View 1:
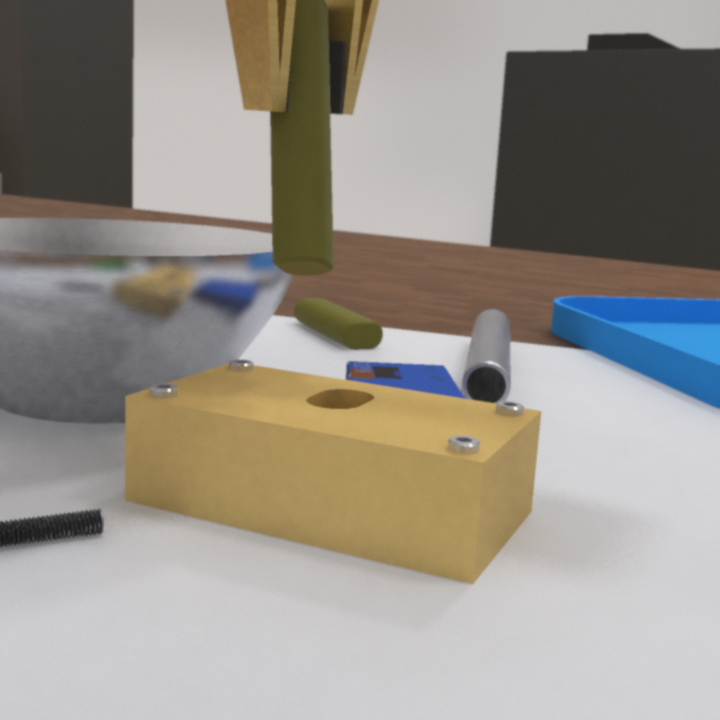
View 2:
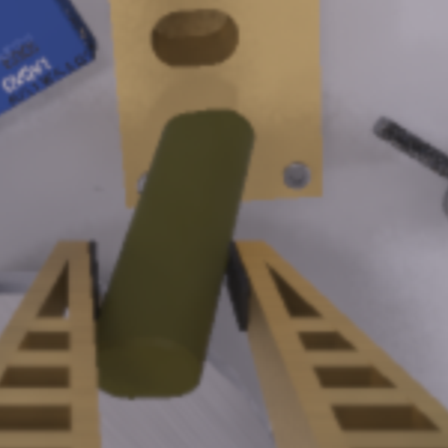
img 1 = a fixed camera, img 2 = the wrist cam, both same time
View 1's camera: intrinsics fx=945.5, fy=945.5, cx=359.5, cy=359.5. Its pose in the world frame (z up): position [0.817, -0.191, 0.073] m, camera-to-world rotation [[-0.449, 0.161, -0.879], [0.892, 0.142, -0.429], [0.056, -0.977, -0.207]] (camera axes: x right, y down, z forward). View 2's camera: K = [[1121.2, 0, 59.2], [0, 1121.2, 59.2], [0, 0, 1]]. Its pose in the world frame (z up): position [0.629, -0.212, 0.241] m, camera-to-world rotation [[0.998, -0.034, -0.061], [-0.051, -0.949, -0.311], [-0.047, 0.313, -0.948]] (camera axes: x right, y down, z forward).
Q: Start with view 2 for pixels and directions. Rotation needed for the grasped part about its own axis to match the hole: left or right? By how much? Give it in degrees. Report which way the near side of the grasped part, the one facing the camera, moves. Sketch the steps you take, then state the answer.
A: Across its tip, its midline runs from [169, 139] to [249, 128]
Matched to the hole, that would run from [167, 132] to [250, 136]
So it's rolled about 12° left
=> right, 12°

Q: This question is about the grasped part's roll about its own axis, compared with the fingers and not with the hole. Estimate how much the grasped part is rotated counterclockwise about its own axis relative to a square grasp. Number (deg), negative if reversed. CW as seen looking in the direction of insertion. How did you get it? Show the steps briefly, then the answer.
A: Across its tip, its midline runs from [169, 139] to [249, 128]
Square in the fingers, that would run from [167, 127] to [250, 140]
So it's rolled about 20° counterclockwise
=> 20

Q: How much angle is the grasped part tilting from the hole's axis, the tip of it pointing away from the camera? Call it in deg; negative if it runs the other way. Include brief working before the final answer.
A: Tip at [208, 134]
50 mm back along its center line: [154, 324]
If it were straight, that would be at [237, 268]
The difference has a component of 49.2 px farther from the camera
At about 6.19 px/mm, that's 49.2 / 6.19 = 7.9 mm
Its tail end leans asin(7.9 / 50) = 9° that way, so its tip points closer to the camera
=> -9

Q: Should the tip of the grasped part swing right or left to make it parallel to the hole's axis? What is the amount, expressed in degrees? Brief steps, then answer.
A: Tip at [208, 134]
50 mm back along its center line: [154, 324]
If it were straight, that would be at [237, 268]
The difference has a component of 94.7 px left
At about 6.99 px/mm, that's 94.7 / 6.99 = 13.5 mm
Its tail end leans asin(13.5 / 50) = 16° that way, so its tip points right
=> left, 16°

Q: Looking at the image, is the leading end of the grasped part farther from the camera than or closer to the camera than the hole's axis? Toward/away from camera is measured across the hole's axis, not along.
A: farther

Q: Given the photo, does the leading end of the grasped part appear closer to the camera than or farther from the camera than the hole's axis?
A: farther

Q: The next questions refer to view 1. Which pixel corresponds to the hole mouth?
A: [340, 398]

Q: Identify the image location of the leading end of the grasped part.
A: [303, 268]

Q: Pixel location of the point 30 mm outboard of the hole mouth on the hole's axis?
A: [348, 258]

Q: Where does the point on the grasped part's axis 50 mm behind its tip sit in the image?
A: [299, 41]

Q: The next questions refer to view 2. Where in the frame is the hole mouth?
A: [194, 38]

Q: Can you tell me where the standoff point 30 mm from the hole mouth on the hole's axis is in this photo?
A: [206, 88]

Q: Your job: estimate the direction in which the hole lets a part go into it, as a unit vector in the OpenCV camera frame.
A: [0.05, -0.31, 0.95]

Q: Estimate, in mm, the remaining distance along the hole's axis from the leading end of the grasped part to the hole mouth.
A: 26.8 mm

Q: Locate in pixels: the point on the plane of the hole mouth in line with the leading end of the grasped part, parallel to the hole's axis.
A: [198, 85]

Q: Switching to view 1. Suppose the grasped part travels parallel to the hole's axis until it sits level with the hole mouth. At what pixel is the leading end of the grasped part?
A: [298, 391]
